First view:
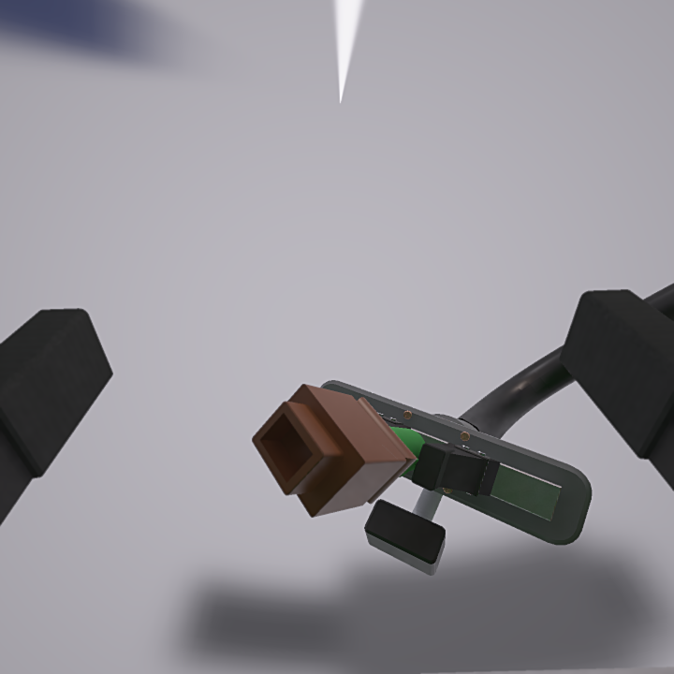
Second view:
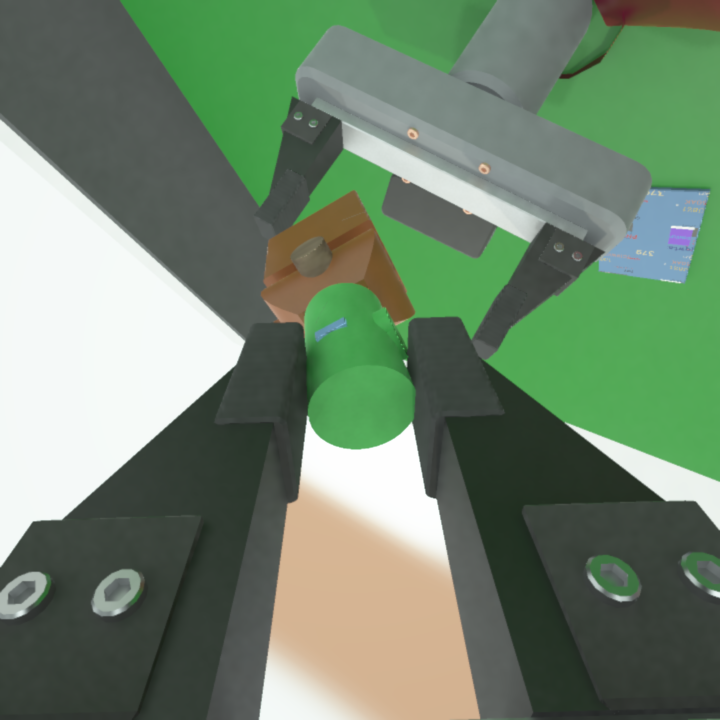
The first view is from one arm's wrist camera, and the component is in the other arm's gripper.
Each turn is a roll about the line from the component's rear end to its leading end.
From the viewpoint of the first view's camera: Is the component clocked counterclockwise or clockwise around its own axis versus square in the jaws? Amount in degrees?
26° clockwise
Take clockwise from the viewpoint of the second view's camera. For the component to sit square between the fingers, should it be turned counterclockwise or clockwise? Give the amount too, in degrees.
26° clockwise
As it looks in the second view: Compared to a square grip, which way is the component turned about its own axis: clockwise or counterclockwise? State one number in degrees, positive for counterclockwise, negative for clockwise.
+26
